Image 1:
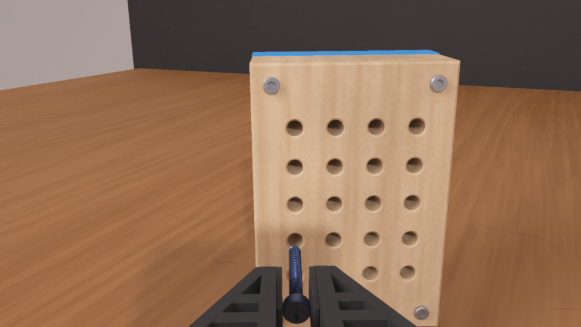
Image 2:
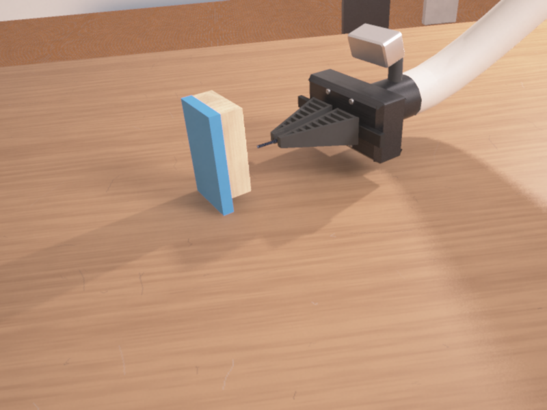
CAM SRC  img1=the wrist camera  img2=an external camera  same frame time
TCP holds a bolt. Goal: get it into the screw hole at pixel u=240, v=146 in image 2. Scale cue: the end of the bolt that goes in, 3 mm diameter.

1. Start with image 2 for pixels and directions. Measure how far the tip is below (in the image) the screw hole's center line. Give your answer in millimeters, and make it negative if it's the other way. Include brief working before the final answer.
Tip at [257, 146], screw hole at [240, 146]
Gap along the axis ≈ 16.0 mm
Pushed straight in, it lands at [241, 152]
Its miss has a component of 6.2 px toward the bottom of the picture
Scale that way ≈ 1.17 px/mm
Offset = 6.2 / 1.17 = 5.3 mm
Answer: 5.3
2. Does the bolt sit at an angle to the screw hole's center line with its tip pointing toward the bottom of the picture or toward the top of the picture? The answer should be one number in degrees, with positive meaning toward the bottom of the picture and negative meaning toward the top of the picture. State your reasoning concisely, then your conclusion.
Tip at [257, 146]
10 mm back along its center line: [267, 143]
If it were straight, that would be at [267, 143]
The difference has a component of 0.2 px toward the bottom of the picture
At about 1.14 px/mm, that's 0.2 / 1.14 = 0.2 mm
Its back end leans asin(0.2 / 10) = 1° that way, so its tip points toward the top of the picture
Answer: -1
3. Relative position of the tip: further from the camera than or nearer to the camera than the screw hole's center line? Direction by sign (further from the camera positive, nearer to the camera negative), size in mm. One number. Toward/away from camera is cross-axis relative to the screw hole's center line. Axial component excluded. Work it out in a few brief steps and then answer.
Image 2: tip at [257, 146], screw hole at [240, 146]
Image 1: tip at [294, 250], screw hole at [295, 205]
Let g be the gap along the axis, d the offset away from image 2's camera, and s the offset downward in image 2
s ≈ 5.3 mm
In image 2 it looks 13.8 mm out along the axis: 0.92 g - 0.4 d = 13.8
In image 1 it looks -1.1 mm across the axis (right is positive): 0.84 d - 0.55 s = -1.1
Solving: g = 15.9 mm, d = 2.2 mm
Answer: 2.2
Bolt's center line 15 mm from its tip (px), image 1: [295, 282]
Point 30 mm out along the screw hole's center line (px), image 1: [299, 256]
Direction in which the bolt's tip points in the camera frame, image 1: [0.00, -0.30, 0.95]
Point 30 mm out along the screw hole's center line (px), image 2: [270, 136]
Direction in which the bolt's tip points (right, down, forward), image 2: [-0.85, 0.33, -0.41]
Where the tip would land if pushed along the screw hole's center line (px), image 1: [292, 224]
